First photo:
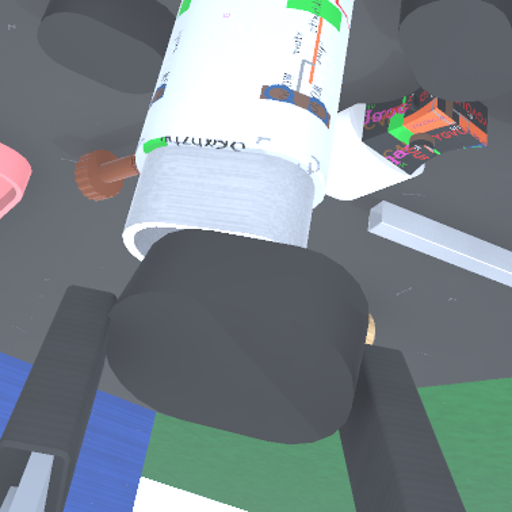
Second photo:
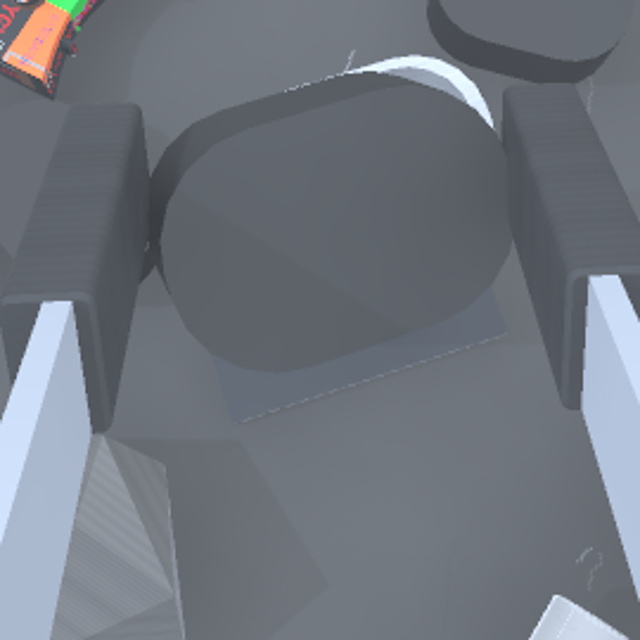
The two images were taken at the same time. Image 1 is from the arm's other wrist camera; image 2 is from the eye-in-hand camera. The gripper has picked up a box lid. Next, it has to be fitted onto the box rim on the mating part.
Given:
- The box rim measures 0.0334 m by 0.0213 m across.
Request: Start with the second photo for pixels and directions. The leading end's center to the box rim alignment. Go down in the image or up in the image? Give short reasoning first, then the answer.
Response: Leading end at x=309, y=200, box rim at x=365, y=150
Gap along the axis ≈ 10.1 mm
Pushed straight on, it lands at x=308, y=218
Its miss has a component of 68.7 px down in the image
Scale that way ≈ 7.74 px/mm
Offset = 68.7 / 7.74 = 8.9 mm
=> up

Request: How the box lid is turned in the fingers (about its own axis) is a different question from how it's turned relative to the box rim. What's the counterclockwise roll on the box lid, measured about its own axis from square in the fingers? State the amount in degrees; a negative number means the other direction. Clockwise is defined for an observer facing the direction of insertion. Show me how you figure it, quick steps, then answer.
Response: Across its leading end, its midline runs from x=150, y=251 to x=461, y=152
Square in the fingers, that would run from x=143, y=216 to x=466, y=185
So it's rolled about 12° counterclockwise
=> 12

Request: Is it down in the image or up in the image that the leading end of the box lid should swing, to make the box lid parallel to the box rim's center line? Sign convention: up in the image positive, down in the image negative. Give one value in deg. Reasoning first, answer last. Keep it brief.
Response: Leading end at x=309, y=200
10 mm back along its center line: x=330, y=217
If it were straight, that would be at x=311, y=180
The difference has a component of 34.9 px down in the image
At about 8.86 px/mm, that's 34.9 / 8.86 = 3.9 mm
Its tail end leans asin(3.9 / 10) = 23° that way, so its leading end points up in the image
=> -23

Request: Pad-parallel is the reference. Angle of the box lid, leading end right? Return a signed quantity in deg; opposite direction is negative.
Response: -13
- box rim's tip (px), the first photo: x=211, y=255
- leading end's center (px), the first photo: x=251, y=300
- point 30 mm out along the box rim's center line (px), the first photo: x=174, y=419
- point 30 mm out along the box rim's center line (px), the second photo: x=383, y=76
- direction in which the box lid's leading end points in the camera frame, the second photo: [-0.25, -0.15, 0.96]
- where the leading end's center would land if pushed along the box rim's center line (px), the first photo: x=262, y=247
